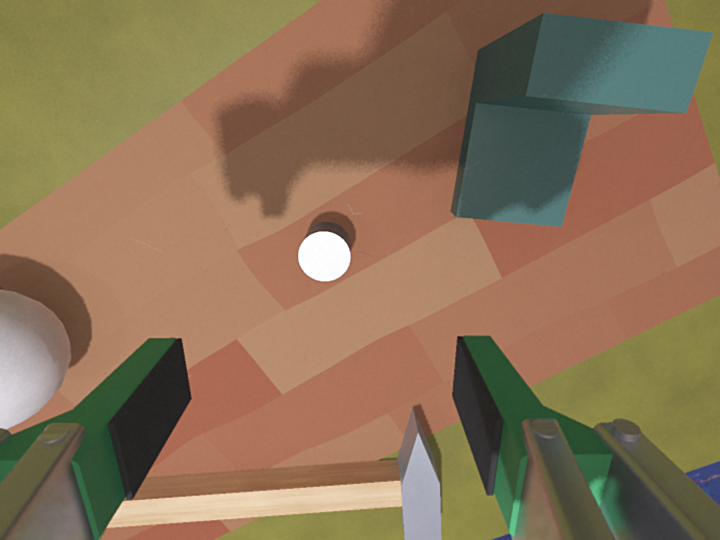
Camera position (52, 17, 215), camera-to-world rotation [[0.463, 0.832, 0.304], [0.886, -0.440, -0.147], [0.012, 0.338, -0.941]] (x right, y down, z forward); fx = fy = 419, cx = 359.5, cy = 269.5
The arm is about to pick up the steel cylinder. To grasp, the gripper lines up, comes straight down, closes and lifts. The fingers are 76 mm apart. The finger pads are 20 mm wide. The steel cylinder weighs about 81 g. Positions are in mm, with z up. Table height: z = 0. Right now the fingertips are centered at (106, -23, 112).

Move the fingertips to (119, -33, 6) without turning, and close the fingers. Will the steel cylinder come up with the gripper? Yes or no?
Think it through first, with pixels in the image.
Open fingertips: (260, 283) and (401, 282)
Their height above the table: 6 mm
Way in: clear.
The fingers overlap it by 16 mm from their tips.
They only catch its edge, so the first finger pushes it aside.
Answer: No

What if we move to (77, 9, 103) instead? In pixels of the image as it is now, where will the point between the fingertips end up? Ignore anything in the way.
(372, 218)

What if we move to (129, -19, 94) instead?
(366, 385)

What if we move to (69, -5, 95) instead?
(314, 214)

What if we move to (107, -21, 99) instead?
(330, 343)
